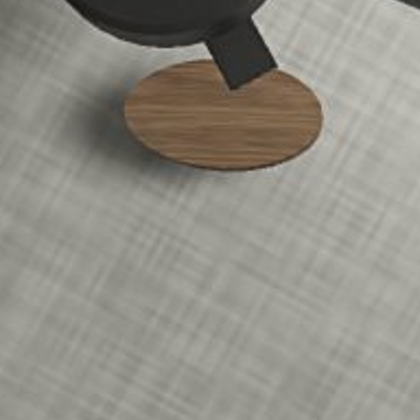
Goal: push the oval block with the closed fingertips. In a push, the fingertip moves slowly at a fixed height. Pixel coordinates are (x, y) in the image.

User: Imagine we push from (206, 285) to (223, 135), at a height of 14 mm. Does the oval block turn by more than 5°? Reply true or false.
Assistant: false
